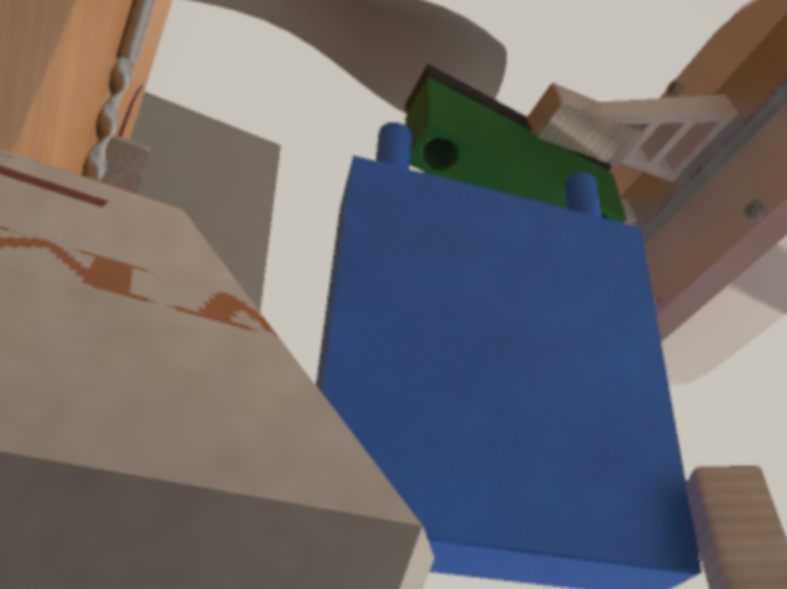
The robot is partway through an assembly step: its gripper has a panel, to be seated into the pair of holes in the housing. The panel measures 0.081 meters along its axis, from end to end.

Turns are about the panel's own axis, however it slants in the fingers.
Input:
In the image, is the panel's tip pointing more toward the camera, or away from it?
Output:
away

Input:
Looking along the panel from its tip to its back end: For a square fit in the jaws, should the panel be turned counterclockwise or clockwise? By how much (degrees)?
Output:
clockwise, 16°

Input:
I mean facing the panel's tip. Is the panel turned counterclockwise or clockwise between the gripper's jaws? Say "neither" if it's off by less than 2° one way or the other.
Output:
counterclockwise

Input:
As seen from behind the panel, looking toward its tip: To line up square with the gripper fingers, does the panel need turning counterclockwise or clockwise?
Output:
counterclockwise
